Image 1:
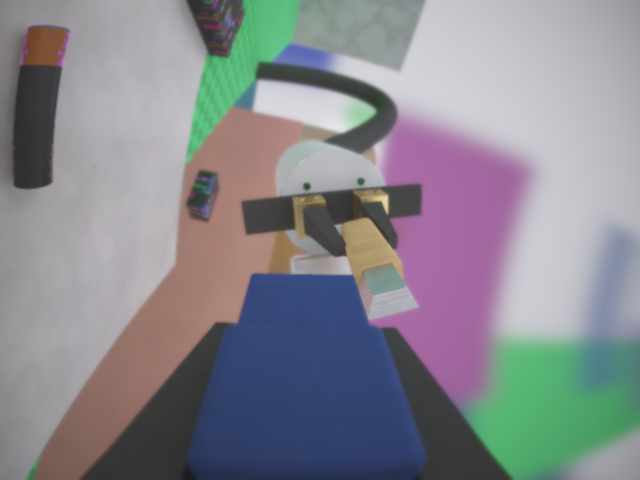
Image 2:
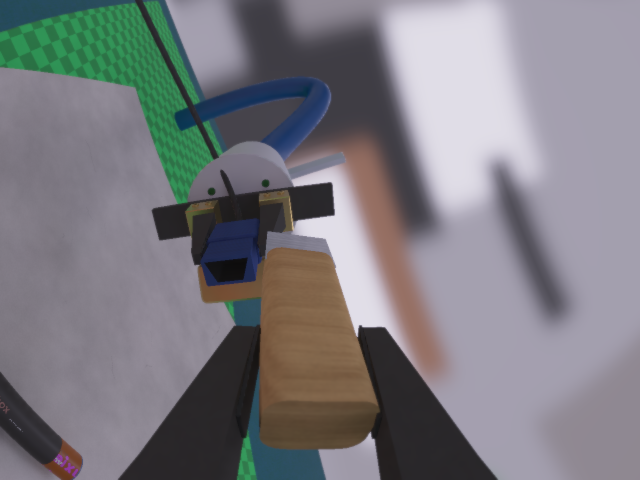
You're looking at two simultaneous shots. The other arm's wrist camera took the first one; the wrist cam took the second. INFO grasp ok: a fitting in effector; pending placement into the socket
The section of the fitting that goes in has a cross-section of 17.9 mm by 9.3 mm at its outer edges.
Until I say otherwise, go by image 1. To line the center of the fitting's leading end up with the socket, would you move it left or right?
left
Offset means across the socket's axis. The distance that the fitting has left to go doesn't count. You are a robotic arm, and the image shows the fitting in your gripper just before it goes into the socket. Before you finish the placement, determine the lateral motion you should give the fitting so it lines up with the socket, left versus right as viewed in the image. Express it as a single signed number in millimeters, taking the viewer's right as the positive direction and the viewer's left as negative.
-21 mm
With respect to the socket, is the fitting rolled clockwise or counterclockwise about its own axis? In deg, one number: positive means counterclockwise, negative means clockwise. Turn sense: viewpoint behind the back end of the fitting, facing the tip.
-16
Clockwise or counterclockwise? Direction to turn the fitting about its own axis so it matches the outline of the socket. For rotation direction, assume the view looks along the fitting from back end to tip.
counterclockwise
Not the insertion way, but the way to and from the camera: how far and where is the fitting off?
25 mm too far from the camera
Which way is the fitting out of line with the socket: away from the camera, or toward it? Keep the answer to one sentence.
It is out of line away from the camera.
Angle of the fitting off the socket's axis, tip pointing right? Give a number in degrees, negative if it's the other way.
0
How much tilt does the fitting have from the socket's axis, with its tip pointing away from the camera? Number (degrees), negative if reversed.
0
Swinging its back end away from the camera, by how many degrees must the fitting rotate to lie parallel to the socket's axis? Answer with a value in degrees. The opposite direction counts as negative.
0
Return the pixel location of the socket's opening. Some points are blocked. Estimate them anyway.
(302, 300)
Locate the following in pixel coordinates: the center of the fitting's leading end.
(391, 303)
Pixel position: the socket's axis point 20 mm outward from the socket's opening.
(301, 259)
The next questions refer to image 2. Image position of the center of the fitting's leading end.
(294, 248)
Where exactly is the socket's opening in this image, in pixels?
(228, 270)
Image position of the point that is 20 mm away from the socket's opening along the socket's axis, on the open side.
(220, 297)
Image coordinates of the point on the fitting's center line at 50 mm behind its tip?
(309, 363)
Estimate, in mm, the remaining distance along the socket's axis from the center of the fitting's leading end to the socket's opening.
23 mm
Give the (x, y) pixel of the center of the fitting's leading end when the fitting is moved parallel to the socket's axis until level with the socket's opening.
(291, 223)
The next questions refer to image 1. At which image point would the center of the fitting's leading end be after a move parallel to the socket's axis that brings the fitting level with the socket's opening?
(413, 352)
